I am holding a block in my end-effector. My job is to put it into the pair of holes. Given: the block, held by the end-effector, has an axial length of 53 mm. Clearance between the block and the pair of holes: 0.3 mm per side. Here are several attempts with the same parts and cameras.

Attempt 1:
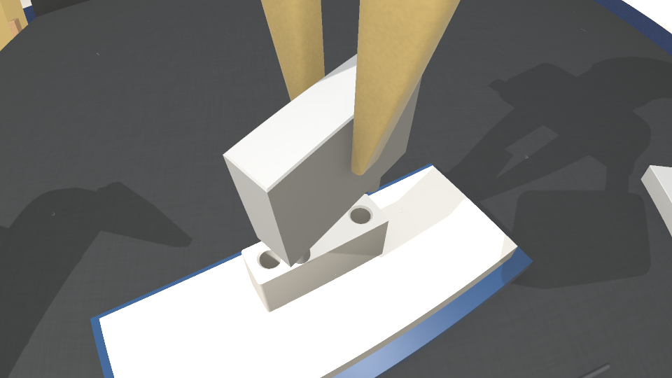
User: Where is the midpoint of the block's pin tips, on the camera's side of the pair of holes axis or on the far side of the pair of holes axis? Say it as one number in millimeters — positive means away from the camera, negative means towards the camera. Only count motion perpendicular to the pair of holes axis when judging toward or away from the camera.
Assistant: 4.2
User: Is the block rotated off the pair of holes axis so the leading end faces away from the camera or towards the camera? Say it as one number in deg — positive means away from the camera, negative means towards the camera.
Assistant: 11
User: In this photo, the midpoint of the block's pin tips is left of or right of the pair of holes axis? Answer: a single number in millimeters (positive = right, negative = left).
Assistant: 6.4
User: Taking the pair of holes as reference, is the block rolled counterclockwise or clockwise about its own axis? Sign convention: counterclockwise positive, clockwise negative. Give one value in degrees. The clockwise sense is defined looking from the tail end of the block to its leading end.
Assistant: 17
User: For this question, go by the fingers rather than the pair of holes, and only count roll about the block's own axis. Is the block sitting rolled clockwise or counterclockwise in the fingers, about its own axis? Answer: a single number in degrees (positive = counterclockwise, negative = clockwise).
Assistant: 0
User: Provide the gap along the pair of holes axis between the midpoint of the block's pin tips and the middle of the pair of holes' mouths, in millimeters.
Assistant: 3.2 mm

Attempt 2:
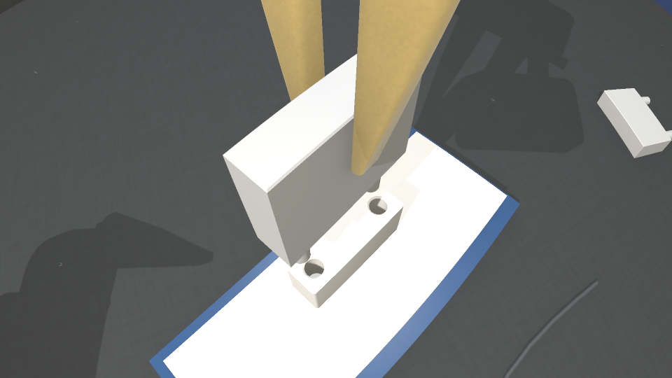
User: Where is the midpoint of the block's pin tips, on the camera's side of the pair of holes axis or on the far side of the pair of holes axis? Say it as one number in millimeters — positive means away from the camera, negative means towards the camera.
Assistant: -1.1
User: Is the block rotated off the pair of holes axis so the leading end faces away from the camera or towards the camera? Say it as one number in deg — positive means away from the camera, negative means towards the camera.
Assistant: 0
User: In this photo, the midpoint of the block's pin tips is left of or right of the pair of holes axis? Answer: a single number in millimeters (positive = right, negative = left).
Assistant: -3.7
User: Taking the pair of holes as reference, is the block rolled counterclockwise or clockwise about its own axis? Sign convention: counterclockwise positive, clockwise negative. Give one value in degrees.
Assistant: 2
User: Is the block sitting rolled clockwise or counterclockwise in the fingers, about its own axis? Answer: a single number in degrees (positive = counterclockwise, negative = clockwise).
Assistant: 0
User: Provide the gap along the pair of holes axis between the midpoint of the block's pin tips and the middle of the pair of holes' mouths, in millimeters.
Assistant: 14.8 mm

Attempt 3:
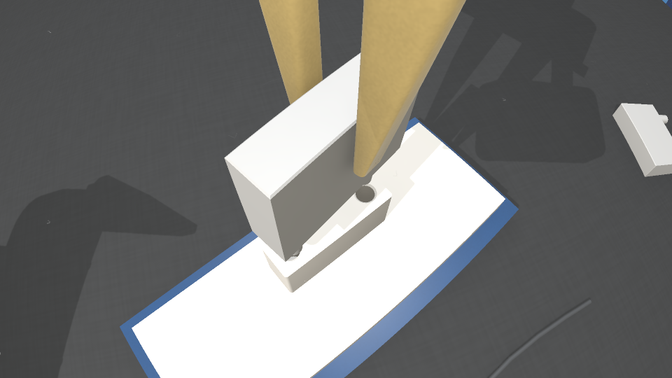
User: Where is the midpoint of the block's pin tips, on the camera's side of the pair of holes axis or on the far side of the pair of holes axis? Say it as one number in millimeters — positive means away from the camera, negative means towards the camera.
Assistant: -0.1
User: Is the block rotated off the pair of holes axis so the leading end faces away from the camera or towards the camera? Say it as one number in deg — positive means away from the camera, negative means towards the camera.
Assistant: 2
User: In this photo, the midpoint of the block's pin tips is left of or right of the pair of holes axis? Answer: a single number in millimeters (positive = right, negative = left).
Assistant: 0.0
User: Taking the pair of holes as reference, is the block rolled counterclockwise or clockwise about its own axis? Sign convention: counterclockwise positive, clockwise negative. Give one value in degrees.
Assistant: 8
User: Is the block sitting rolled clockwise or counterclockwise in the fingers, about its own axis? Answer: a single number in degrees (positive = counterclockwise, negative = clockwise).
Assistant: 0
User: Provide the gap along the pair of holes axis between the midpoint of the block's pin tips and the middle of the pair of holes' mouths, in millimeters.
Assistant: 7.4 mm

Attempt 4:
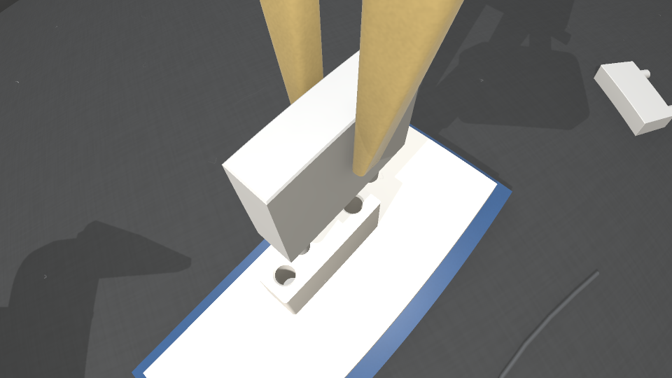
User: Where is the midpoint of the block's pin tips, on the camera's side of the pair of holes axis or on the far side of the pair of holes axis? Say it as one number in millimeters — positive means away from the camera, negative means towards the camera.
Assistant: 6.2
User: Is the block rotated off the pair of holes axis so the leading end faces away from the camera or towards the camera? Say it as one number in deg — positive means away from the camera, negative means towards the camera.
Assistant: 3
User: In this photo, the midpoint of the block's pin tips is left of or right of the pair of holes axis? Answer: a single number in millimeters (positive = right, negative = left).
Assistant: 6.7
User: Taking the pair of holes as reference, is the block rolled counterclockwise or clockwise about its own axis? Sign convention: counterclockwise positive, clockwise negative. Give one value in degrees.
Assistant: 0
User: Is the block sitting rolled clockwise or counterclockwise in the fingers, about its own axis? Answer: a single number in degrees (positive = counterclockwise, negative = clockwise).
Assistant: 0
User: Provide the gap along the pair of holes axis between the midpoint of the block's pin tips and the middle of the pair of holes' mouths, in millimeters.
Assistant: 6.8 mm

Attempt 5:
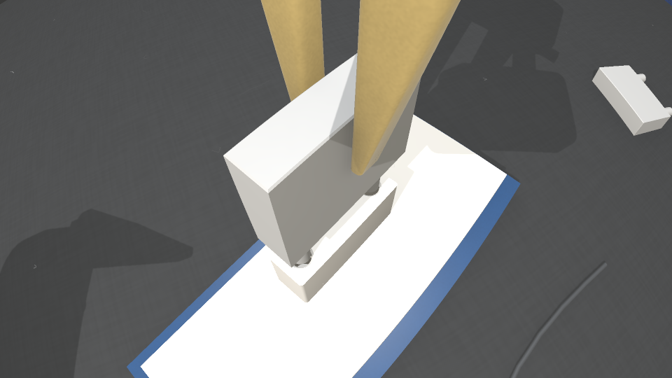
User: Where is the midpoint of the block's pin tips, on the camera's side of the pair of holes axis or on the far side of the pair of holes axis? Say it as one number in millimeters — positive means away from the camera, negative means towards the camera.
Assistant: 0.1
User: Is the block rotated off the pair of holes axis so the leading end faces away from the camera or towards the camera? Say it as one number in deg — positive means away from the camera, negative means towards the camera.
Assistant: 0
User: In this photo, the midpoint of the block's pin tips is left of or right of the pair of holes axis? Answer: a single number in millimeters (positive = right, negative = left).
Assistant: 0.1
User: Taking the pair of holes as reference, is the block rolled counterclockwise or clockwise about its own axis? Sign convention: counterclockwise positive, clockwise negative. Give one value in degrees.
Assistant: 0
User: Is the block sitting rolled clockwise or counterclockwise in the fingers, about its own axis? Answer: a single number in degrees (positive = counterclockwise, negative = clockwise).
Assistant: 0
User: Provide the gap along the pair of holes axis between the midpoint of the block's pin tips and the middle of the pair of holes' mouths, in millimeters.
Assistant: 0.2 mm

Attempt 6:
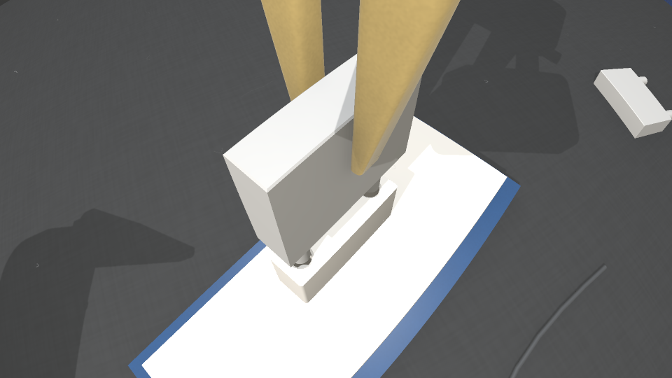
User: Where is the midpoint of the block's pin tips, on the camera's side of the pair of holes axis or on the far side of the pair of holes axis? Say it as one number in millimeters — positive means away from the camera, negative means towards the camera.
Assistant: 0.0
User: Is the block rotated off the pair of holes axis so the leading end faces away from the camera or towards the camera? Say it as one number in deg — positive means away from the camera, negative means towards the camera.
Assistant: 0
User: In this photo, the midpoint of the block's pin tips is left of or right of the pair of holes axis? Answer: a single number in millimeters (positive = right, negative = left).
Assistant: 0.0
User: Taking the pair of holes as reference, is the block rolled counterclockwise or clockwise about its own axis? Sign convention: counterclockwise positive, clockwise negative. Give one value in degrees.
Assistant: 0
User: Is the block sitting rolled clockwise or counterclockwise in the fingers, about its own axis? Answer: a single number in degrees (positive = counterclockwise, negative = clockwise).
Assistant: 0
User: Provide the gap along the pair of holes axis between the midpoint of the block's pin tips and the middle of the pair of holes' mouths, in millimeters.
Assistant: 1.3 mm

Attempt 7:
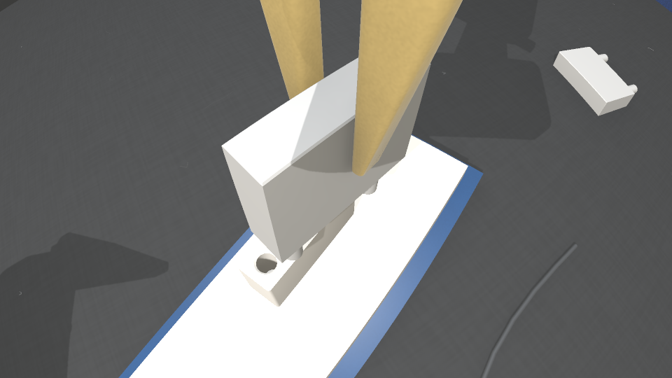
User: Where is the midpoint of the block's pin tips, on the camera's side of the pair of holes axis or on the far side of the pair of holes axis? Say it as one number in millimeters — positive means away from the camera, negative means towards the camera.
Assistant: -1.6
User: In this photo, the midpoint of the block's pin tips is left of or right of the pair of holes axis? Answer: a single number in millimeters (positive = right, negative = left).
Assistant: 11.0
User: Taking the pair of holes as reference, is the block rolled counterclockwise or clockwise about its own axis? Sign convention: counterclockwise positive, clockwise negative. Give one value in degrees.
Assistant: -9
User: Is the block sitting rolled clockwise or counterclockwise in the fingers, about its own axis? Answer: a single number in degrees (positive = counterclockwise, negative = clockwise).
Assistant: -3
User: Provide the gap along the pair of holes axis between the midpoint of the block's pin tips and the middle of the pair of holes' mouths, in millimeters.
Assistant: 4.4 mm

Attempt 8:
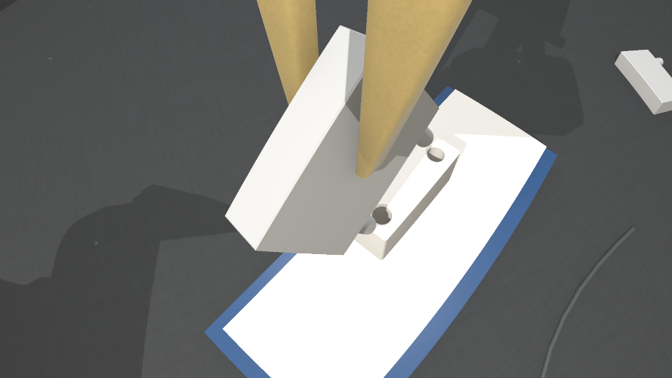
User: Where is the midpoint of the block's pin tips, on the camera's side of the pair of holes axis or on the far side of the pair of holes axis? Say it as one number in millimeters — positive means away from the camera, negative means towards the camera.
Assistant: -8.7
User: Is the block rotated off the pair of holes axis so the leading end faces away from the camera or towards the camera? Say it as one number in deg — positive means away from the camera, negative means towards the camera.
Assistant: 25
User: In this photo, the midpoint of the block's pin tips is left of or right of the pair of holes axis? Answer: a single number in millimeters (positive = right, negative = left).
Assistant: -4.8
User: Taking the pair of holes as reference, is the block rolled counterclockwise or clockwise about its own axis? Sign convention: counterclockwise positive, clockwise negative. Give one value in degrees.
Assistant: -2
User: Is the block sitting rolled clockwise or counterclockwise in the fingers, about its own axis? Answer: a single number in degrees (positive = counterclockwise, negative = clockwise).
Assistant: 1
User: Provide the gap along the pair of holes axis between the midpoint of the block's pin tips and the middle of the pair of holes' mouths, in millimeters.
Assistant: 12.2 mm
